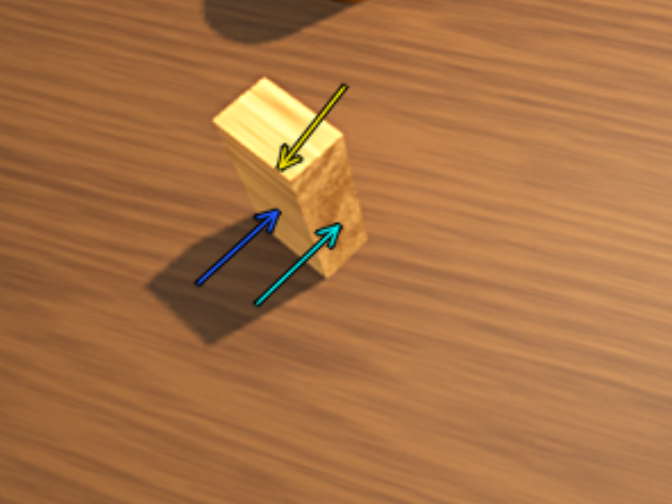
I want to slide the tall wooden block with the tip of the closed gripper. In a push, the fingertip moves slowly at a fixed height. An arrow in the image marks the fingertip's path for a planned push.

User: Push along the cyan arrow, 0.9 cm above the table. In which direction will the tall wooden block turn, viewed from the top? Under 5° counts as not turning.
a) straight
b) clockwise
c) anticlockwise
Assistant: c
